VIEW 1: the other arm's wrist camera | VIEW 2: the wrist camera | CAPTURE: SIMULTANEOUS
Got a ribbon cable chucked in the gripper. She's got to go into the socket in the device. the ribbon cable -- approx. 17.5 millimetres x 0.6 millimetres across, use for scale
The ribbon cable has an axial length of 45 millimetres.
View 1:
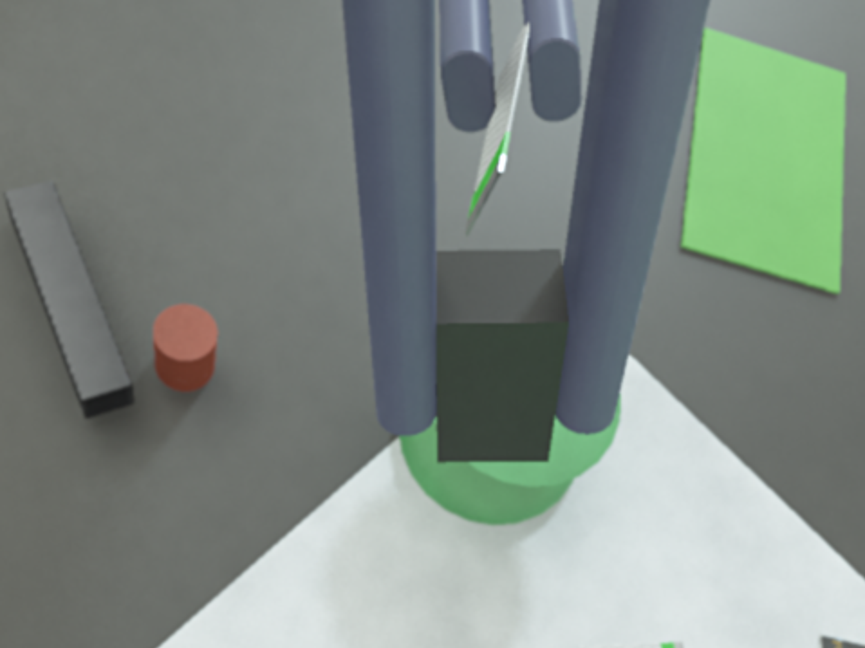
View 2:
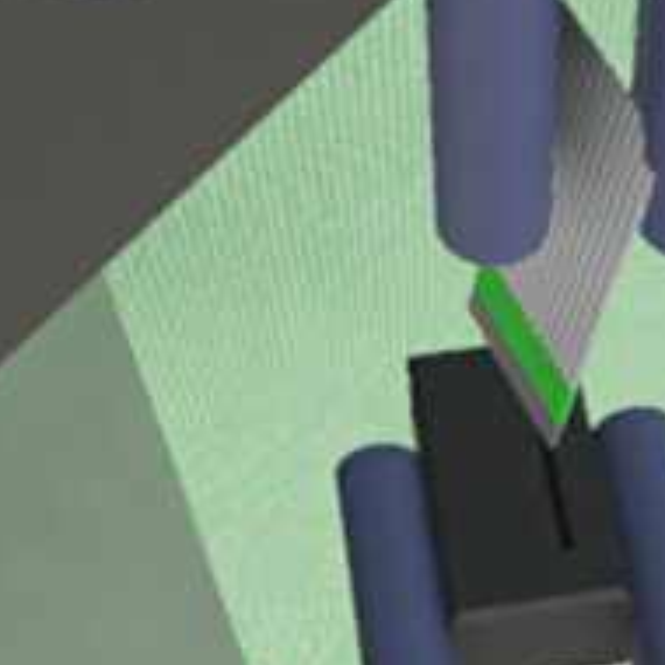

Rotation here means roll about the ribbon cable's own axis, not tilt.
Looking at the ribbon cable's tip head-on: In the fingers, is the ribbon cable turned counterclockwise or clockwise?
Clockwise
